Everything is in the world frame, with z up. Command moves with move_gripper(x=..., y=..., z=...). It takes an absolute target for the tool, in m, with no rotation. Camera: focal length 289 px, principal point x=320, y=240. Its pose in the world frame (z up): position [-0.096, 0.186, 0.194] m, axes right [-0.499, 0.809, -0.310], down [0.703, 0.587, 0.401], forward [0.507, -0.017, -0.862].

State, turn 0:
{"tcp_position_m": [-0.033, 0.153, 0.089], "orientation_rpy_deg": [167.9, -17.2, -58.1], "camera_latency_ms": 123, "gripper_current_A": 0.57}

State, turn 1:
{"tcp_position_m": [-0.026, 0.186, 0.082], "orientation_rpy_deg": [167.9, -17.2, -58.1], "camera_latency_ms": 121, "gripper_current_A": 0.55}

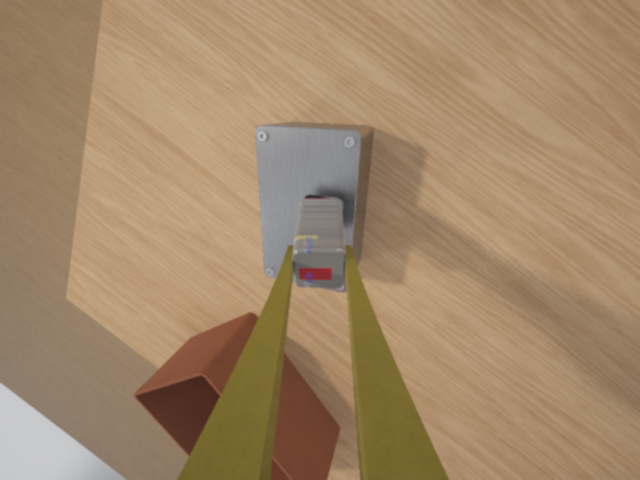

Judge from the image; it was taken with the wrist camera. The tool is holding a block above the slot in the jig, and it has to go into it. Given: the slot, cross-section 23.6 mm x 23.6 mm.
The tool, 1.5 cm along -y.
move_gripper(x=-0.026, y=0.171, z=0.082)
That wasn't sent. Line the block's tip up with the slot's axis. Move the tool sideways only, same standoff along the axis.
move_gripper(x=-0.023, y=0.187, z=0.082)
